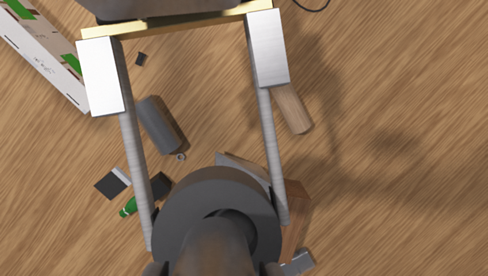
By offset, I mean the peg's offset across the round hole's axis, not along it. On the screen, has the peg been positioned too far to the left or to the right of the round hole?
It has been positioned too far to the left.

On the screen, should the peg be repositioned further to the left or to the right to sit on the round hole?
It should be repositioned further to the right.

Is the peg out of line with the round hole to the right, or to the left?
left

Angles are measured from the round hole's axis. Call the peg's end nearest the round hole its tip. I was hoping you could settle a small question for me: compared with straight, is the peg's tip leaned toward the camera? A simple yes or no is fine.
No
